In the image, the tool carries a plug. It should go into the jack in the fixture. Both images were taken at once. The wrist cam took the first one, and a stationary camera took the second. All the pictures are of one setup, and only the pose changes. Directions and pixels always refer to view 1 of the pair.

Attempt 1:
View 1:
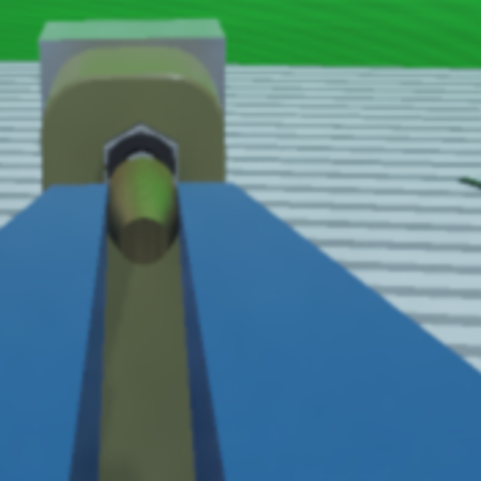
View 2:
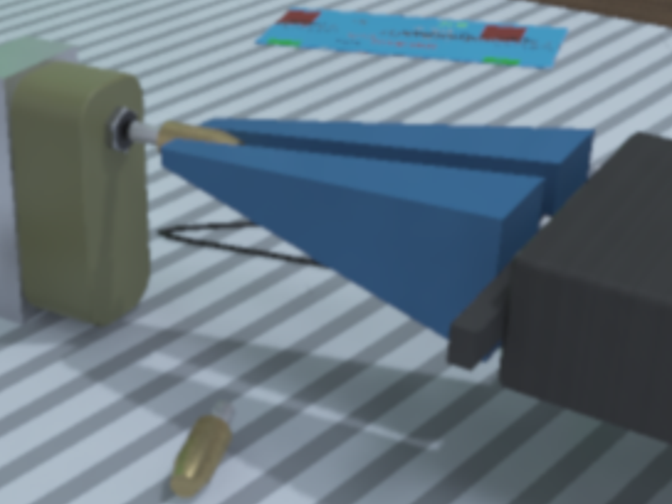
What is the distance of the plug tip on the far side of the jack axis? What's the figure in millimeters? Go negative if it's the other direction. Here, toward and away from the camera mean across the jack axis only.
-0.3
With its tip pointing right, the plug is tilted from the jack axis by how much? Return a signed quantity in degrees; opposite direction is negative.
0
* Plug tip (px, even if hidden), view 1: (141, 168)

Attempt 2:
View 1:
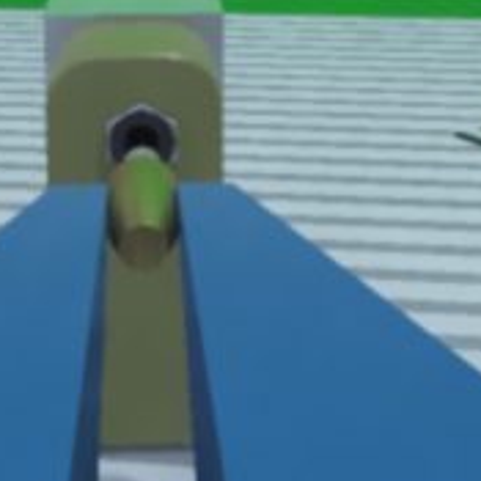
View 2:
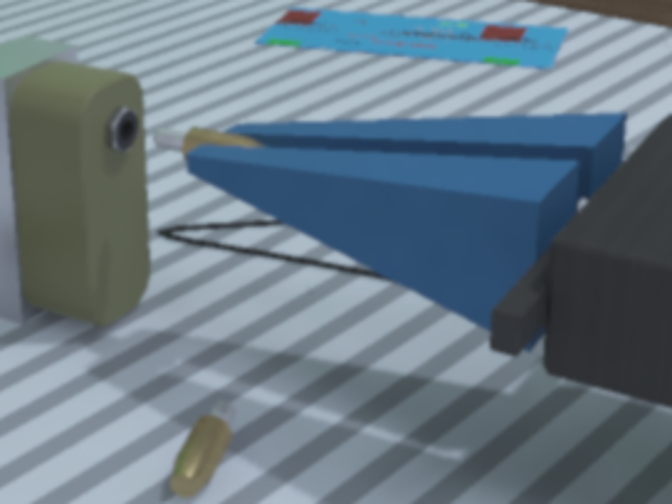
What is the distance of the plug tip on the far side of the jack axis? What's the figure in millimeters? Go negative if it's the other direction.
0.0
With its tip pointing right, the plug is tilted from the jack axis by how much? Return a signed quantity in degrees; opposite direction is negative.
0
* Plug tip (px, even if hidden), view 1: (142, 162)

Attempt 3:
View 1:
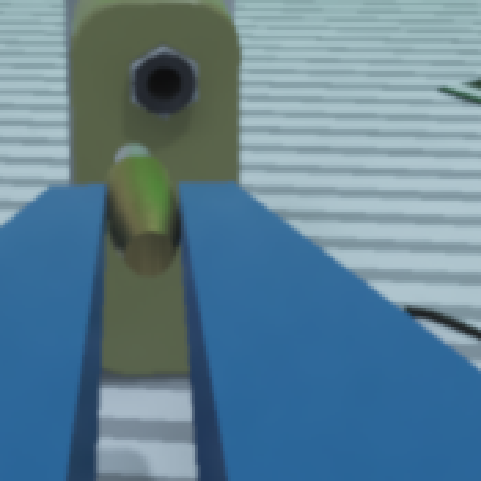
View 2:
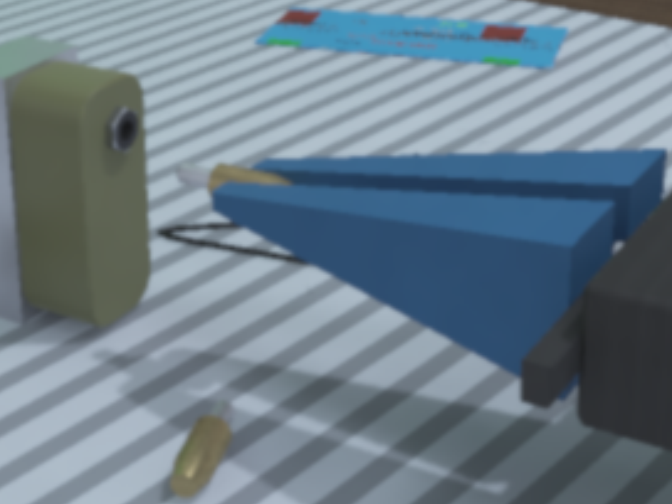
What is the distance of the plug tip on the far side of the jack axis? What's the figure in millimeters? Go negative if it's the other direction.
4.9
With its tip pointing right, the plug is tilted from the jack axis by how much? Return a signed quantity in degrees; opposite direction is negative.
-2
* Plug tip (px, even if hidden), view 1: (133, 158)

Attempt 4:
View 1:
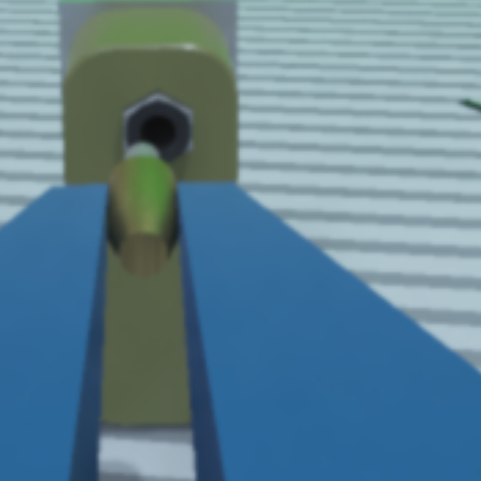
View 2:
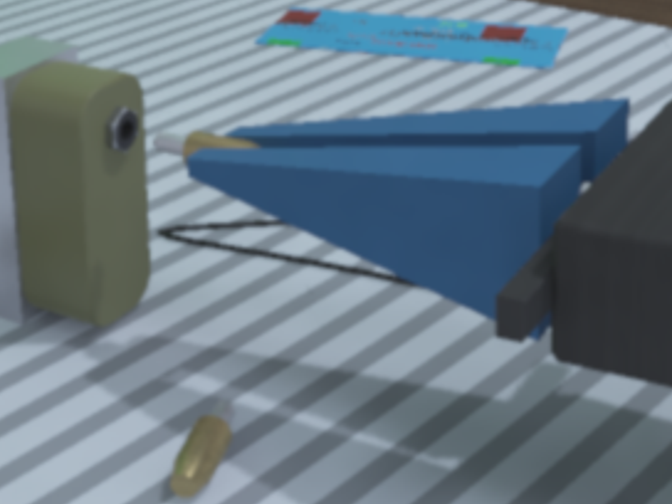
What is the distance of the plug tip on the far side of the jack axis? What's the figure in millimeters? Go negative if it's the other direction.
-0.3
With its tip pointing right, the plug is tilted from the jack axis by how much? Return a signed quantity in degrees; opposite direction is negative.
0
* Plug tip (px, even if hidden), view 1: (142, 158)
